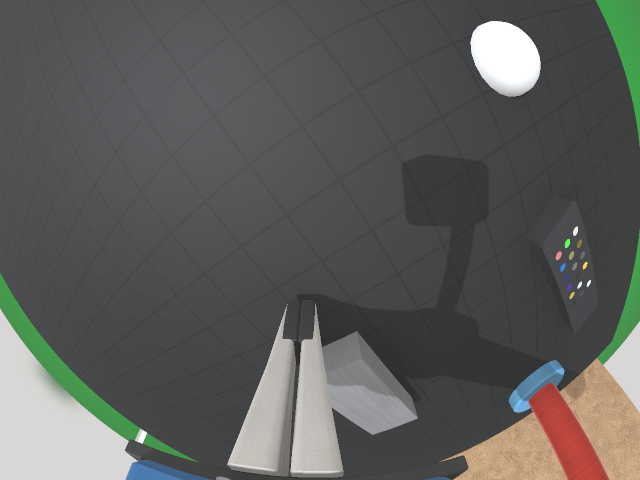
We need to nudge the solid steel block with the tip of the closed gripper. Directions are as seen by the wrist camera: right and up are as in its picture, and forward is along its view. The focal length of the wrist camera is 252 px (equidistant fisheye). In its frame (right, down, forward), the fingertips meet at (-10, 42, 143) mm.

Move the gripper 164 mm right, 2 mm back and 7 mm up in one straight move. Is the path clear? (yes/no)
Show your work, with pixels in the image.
Path of the gripper's tip: (302, 312) to (526, 287)
Height above the table: 9 mm to 9 mm
Nothing is in the way.
Answer: yes
